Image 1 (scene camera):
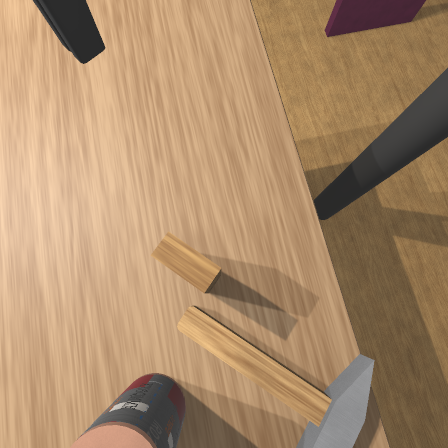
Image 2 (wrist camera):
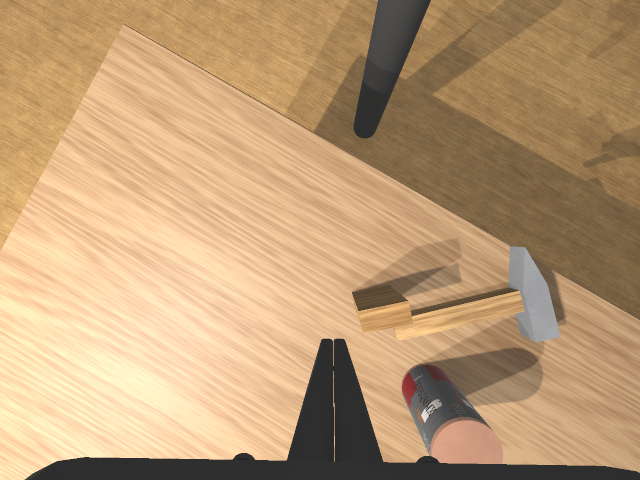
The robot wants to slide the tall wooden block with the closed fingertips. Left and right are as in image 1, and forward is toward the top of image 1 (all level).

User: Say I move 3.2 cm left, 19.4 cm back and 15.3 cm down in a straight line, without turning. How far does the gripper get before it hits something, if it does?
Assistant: About 20.6 cm
